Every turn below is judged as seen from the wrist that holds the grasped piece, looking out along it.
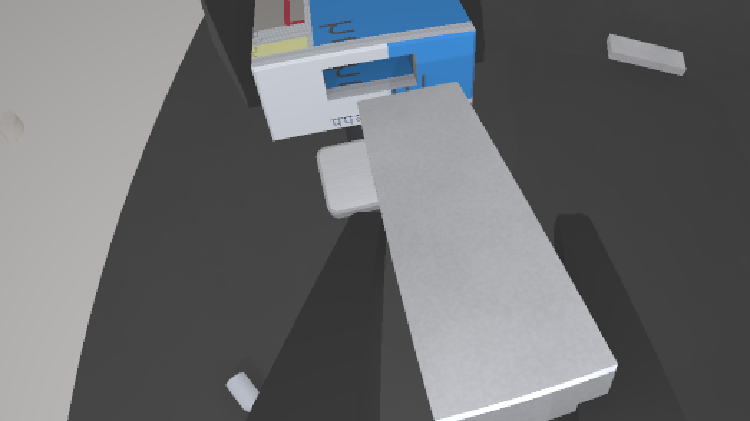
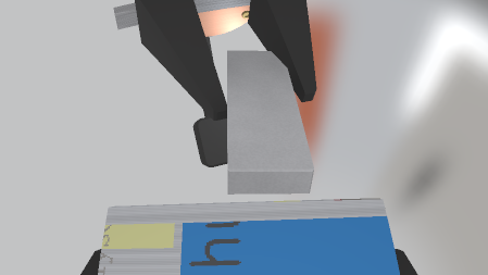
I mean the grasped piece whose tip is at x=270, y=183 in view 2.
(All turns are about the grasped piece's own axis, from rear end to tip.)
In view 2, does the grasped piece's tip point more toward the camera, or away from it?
Toward
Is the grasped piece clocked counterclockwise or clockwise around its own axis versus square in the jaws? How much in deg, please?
3.8° counterclockwise
